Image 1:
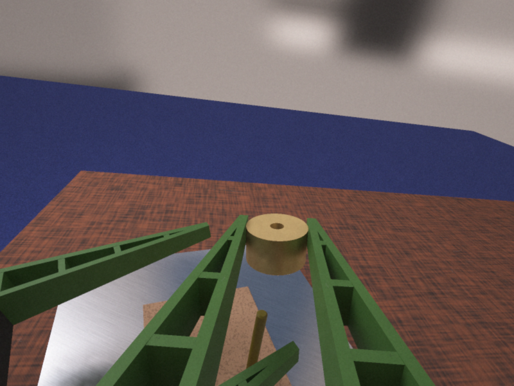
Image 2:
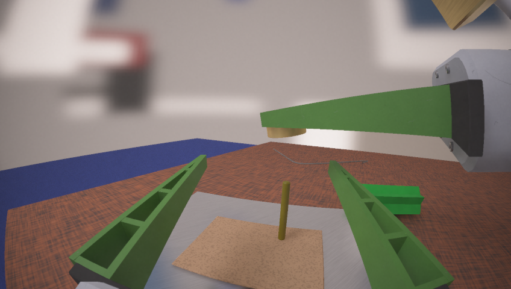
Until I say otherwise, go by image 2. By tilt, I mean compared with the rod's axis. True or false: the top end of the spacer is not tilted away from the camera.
True
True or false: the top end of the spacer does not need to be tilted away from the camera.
False
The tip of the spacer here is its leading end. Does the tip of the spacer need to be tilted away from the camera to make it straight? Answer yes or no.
no
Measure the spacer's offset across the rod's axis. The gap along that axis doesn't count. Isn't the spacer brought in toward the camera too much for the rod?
No
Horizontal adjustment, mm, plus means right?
1.8 mm
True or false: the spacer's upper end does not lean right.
true
